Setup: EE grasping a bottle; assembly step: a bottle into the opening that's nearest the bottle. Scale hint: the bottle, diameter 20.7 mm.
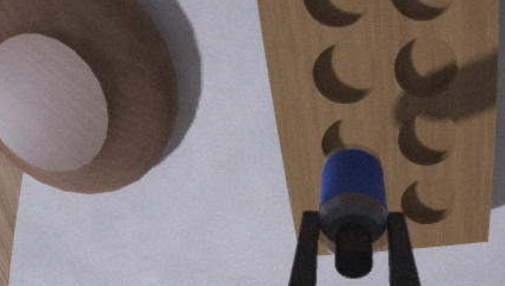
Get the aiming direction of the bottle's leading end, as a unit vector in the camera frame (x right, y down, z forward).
[0.01, -0.47, 0.88]

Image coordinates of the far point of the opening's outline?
(352, 171)

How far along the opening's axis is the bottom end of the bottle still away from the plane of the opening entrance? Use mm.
19.7 mm

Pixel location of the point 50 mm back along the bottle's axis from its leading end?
(353, 263)

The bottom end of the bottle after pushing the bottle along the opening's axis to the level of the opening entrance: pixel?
(352, 139)

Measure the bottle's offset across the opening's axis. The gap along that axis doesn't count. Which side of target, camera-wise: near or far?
Near.

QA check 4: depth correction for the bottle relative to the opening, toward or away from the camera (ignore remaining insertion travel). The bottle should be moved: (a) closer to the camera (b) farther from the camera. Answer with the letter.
b

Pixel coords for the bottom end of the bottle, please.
(352, 167)
